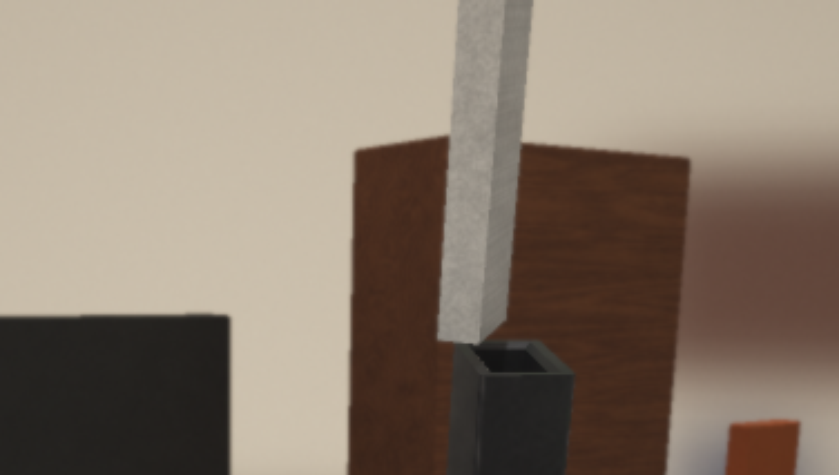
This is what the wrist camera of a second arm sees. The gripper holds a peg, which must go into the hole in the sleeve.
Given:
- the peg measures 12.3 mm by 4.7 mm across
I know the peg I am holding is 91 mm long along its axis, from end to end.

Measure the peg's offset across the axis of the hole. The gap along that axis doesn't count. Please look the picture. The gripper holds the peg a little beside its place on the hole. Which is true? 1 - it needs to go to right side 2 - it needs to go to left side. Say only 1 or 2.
1

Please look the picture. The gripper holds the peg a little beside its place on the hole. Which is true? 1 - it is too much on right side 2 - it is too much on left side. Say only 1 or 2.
2

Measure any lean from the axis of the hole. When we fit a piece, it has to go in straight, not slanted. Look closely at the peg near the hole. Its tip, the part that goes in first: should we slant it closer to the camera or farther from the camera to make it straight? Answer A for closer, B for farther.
A
